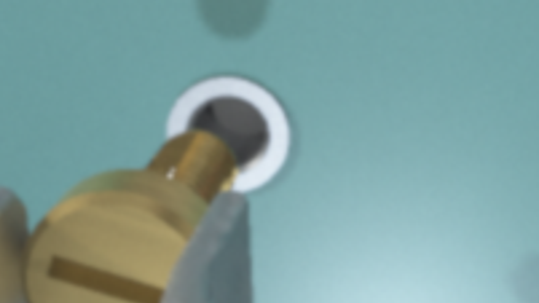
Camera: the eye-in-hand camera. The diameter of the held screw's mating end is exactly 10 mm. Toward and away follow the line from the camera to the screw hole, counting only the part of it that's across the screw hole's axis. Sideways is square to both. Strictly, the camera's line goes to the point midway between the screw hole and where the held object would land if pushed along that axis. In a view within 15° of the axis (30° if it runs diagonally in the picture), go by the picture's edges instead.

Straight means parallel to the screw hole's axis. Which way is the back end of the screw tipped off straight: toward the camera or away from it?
The back end is tipped away from the camera.

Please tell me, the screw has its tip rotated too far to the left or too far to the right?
Too far to the right.

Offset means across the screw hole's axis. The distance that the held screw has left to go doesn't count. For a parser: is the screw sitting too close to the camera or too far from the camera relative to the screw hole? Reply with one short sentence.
It is too close to the camera.

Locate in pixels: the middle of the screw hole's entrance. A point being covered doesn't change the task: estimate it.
(227, 135)

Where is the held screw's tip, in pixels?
(197, 167)

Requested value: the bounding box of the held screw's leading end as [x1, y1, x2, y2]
[158, 129, 237, 203]

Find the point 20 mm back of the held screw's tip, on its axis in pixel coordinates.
(151, 233)

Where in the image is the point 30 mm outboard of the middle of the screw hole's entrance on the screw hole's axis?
(188, 207)

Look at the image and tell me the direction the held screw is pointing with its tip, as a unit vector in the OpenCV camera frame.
[-0.02, -0.28, 0.96]

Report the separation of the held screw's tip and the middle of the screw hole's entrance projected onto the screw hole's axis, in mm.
26.2

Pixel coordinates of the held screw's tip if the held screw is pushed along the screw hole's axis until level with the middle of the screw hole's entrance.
(230, 110)

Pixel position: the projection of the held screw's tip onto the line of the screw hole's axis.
(194, 196)

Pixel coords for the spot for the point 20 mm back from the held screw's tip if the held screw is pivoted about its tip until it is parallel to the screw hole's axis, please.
(164, 224)

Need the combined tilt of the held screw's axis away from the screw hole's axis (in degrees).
5
